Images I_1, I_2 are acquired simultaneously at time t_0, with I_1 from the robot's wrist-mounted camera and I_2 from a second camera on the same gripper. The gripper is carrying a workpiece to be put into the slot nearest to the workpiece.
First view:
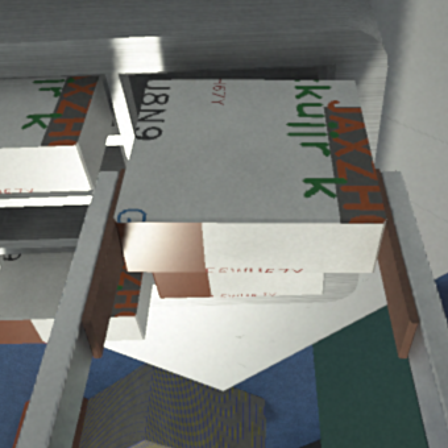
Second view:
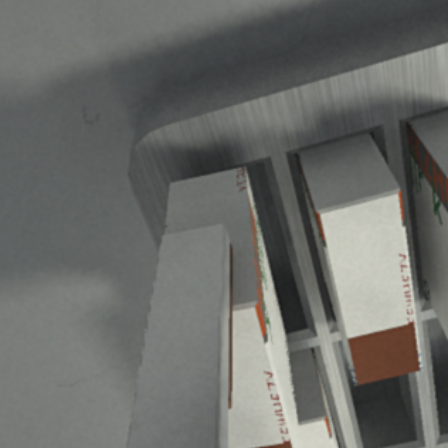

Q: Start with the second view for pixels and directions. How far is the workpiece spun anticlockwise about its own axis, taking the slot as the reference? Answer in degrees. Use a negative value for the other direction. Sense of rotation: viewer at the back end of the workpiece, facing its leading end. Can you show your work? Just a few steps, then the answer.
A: Across its leading end, its midline runs from [203, 273] to [265, 261]
Matched to the slot, that would run from [203, 275] to [265, 260]
So it's rolled about 3° clockwise
Answer: -3
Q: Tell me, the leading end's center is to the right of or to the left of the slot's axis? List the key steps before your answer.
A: Leading end at [234, 267], slot at [254, 267]
Gap along the axis ≈ 6.9 mm
Pushed straight in, it lands at [232, 252]
Its miss has a component of 20.0 px to the left
Scale that way ≈ 3.88 px/mm
Offset = 20.0 / 3.88 = 5.2 mm
Answer: Left
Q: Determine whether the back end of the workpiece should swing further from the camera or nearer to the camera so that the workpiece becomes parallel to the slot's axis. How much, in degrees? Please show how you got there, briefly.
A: Leading end at [234, 267]
30 mm back along its center line: [238, 352]
If it were straight, that would be at [241, 350]
The difference has a component of 1.4 px further from the camera
At about 3.52 px/mm, that's 1.4 / 3.52 = 0.4 mm
Its back end leans asin(0.4 / 30) = 1° that way, so its leading end points nearer to the camera
Answer: Nearer, 1°
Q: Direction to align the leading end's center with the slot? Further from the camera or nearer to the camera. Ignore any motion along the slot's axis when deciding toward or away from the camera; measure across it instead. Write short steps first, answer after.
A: The second view: leading end at [234, 267], slot at [254, 267]
The first view: leading end at [251, 104], slot at [229, 101]
Let g be the gap along the axis, d the offset away from the second view's camera, and s the offset to the right in the second view
s ≈ -5.1 mm
In the second view it looks -0.6 mm out along the axis: 0.58 g + 0.81 d + 0.02 s = -0.6
In the first view it looks 5.8 mm across the axis (right is positive): -1.0 d - 0.06 s = 5.8
Solving: g = 6.8 mm, d = -5.5 mm
Answer: Further
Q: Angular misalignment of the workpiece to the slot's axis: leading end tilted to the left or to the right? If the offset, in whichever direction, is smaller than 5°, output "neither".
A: neither
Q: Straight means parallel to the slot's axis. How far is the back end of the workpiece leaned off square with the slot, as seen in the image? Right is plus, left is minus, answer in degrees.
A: -2°
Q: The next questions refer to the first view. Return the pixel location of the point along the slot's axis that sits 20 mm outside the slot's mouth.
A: [227, 151]
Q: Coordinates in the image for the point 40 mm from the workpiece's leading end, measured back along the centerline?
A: [250, 220]
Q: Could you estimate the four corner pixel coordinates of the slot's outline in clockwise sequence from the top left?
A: [126, 78], [328, 70], [325, 123], [138, 130]
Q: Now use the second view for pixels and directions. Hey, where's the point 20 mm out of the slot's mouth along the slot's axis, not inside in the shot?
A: [261, 316]
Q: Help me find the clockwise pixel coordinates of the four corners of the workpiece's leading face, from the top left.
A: [173, 183], [243, 168], [283, 336], [226, 347]
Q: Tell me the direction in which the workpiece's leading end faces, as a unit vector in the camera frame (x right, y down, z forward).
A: [-0.03, -0.63, 0.78]
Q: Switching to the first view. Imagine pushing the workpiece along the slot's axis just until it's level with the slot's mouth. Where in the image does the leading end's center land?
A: [251, 88]
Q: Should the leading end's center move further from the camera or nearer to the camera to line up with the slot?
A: Further
